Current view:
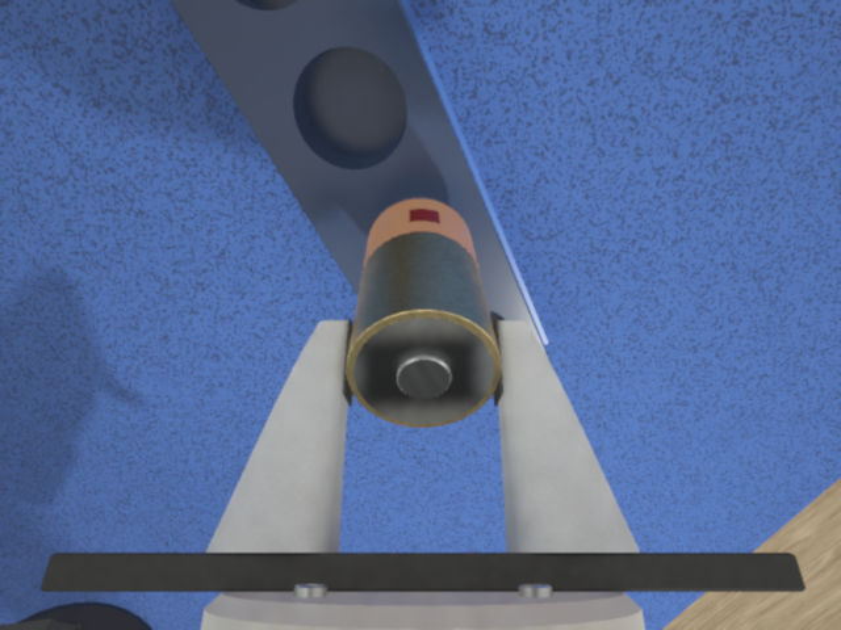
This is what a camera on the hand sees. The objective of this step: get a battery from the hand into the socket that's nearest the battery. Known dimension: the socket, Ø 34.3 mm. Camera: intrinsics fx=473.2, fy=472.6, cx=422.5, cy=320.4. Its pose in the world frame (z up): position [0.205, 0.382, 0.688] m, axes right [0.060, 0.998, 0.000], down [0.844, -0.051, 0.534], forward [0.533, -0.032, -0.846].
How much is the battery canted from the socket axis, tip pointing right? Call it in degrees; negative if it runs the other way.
-1.2

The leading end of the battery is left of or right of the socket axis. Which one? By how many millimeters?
0 mm

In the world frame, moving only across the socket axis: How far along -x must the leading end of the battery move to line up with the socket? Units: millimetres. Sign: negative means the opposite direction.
-5

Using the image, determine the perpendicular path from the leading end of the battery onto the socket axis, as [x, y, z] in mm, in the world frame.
[4.7, -0.7, 0.0]

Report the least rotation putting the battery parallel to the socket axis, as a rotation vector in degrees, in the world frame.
[1, -3, 0]

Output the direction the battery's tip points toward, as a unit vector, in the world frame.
[-0.05, -0.02, -1.00]

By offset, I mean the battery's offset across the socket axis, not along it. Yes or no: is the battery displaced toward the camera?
Yes

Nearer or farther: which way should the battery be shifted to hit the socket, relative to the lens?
Farther

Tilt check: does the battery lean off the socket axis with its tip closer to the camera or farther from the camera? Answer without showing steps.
closer

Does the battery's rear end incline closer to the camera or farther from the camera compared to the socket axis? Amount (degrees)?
2.5° farther
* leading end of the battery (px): (419, 248)
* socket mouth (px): (418, 244)
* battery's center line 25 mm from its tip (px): (421, 288)
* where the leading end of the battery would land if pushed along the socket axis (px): (420, 231)
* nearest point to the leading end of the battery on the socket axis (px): (418, 261)
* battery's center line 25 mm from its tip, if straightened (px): (419, 285)
